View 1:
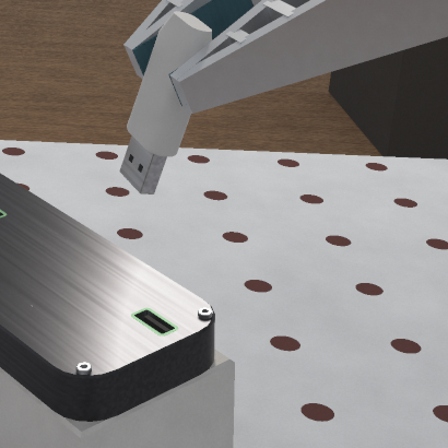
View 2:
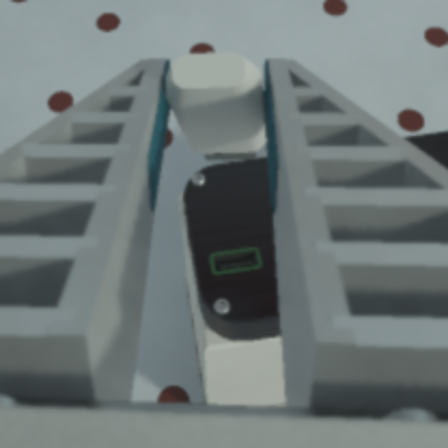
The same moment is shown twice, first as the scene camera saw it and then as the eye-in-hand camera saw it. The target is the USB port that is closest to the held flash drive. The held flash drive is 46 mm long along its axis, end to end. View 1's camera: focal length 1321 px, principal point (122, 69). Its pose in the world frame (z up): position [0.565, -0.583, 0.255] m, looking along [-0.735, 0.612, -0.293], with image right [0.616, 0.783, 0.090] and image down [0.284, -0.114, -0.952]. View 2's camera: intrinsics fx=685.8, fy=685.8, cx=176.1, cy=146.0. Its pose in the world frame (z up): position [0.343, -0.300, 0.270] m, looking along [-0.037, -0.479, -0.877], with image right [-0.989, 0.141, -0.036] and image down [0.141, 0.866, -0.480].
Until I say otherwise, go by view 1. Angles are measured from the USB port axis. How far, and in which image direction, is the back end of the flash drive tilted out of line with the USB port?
18° to the right
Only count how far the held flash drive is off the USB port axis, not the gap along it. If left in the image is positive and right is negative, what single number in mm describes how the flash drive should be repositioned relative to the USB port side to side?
-4.5 mm
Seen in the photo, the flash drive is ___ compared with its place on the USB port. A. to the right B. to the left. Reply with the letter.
B
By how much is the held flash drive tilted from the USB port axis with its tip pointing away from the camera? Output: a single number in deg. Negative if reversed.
-4
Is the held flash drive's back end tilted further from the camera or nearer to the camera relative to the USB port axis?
further
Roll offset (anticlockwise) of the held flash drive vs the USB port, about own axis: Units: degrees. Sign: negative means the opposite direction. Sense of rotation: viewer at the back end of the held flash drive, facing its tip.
-11
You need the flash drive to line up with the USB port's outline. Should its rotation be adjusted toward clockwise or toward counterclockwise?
It should be adjusted toward counterclockwise.
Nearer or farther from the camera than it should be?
nearer
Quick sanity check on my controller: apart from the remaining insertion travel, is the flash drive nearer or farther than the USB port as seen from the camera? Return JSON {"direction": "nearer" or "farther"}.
{"direction": "nearer"}
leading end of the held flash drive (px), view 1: (136, 183)
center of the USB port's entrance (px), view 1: (154, 321)
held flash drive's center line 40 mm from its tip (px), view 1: (185, 42)
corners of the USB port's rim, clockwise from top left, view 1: (133, 315), (147, 309), (175, 328), (162, 334)
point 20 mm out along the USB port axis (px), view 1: (154, 257)
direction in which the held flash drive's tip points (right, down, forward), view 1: [-0.30, 0.91, 0.30]
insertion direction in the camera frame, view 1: [0.01, 0.93, 0.37]
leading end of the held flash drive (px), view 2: (231, 151)
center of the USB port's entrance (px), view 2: (235, 260)
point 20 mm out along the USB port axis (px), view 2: (236, 225)
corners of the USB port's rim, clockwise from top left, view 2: (212, 256), (255, 250), (259, 265), (215, 271)
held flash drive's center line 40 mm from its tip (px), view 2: (212, 83)
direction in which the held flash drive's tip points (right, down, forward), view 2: [0.16, 0.31, 0.94]
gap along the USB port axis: 44.5 mm
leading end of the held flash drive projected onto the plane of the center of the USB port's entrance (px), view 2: (229, 241)
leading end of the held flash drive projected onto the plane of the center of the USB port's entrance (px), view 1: (138, 330)
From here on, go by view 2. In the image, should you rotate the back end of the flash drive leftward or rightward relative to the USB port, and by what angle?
Rightward, 5°
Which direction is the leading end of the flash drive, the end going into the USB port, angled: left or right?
right
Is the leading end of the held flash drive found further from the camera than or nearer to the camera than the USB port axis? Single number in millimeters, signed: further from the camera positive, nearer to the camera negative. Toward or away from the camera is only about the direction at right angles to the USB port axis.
+5.9
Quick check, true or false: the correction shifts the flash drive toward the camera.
True
